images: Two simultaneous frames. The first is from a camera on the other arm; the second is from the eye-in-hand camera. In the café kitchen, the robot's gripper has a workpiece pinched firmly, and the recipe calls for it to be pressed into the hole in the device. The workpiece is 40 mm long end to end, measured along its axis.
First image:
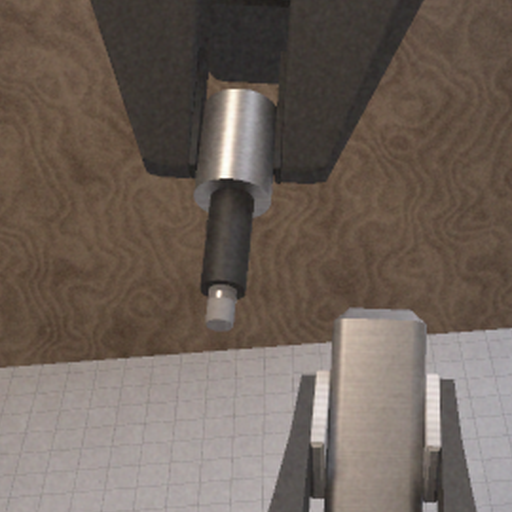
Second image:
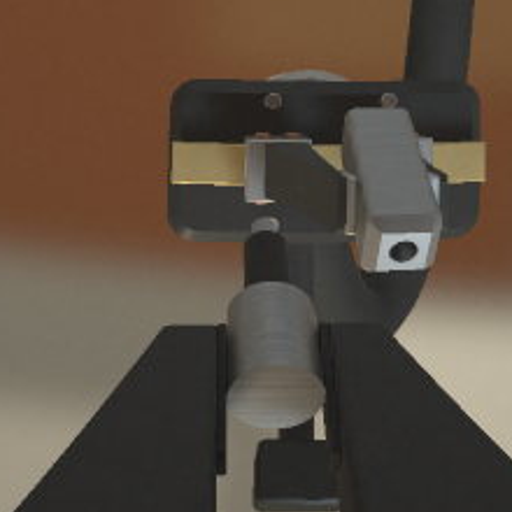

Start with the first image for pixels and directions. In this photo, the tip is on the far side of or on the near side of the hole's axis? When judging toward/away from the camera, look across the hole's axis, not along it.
Far side

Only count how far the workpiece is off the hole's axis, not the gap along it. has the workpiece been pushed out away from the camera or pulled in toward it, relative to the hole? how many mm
pushed out away from the camera, 8.5 mm

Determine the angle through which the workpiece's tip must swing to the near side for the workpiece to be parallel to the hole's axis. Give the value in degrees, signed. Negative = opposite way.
-7.3

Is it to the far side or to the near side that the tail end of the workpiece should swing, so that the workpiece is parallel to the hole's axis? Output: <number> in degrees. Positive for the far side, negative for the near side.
-7.3
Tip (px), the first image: (219, 325)
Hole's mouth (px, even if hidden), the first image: (380, 319)
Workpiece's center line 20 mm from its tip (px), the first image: (230, 213)
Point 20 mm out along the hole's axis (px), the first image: (384, 196)
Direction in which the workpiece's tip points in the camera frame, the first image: [-0.03, 0.90, -0.44]
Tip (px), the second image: (264, 227)
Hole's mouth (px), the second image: (403, 251)
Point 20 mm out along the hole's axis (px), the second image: (423, 335)
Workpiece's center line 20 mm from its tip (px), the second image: (269, 302)
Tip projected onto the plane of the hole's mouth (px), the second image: (263, 225)
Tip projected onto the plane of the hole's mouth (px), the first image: (218, 328)

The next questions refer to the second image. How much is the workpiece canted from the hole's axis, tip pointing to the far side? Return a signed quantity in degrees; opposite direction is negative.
+7.1

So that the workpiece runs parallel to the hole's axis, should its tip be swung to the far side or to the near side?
Near side
